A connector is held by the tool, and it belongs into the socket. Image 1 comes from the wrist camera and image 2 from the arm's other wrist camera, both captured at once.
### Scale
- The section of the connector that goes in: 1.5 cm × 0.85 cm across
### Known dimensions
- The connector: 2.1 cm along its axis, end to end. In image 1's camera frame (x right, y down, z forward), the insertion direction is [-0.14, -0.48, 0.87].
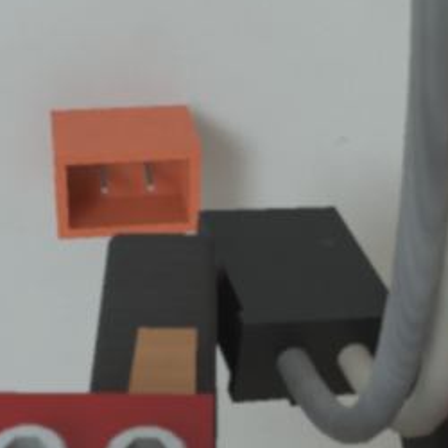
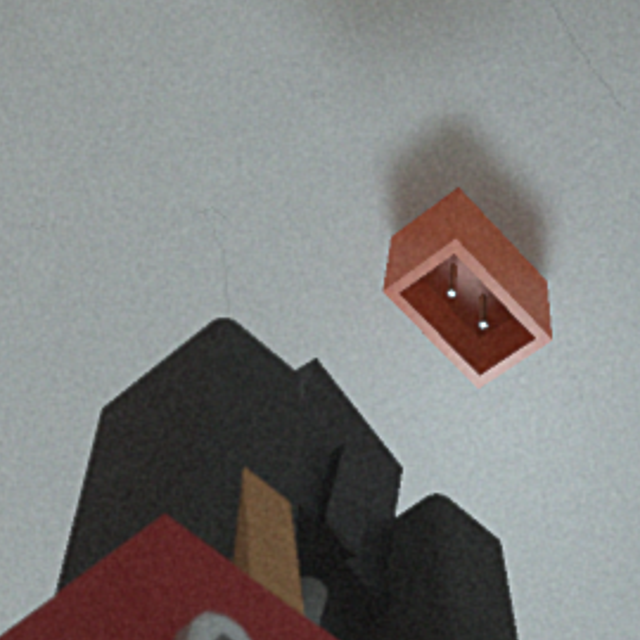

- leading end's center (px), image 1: (261, 241)
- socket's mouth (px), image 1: (128, 194)
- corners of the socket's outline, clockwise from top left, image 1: (65, 164), (190, 158), (189, 222), (68, 229)
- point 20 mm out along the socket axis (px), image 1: (143, 273)
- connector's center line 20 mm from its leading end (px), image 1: (319, 352)
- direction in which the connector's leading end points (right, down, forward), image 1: [-0.24, -0.51, 0.82]
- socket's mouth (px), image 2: (467, 316)
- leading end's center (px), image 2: (327, 430)
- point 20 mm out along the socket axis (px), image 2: (464, 416)
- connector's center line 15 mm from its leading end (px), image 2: (302, 521)
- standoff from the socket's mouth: 28.3 mm
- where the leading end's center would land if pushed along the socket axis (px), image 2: (356, 285)
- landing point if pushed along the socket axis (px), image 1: (222, 132)
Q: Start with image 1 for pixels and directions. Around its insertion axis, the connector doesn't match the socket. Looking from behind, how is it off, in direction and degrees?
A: Clockwise by 5°
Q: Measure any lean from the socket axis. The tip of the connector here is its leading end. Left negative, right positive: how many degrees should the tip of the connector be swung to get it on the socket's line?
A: 5°
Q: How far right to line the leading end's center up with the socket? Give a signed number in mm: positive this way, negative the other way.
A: -13.5
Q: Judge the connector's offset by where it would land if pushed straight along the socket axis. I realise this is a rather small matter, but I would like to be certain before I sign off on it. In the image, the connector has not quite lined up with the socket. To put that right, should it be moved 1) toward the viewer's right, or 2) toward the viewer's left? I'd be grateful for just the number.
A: 2
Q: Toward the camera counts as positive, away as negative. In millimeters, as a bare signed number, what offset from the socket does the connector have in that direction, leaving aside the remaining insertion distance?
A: 5.0
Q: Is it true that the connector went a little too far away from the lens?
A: No
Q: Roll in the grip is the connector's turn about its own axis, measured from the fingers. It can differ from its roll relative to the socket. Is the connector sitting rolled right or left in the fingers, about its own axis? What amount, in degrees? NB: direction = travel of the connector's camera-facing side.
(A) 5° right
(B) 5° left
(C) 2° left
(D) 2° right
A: A
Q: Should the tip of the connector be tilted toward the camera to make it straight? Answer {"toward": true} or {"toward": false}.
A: {"toward": false}
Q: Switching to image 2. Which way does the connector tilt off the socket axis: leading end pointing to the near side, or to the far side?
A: far side
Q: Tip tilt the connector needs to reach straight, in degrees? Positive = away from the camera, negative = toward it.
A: -6°
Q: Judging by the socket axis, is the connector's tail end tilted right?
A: no
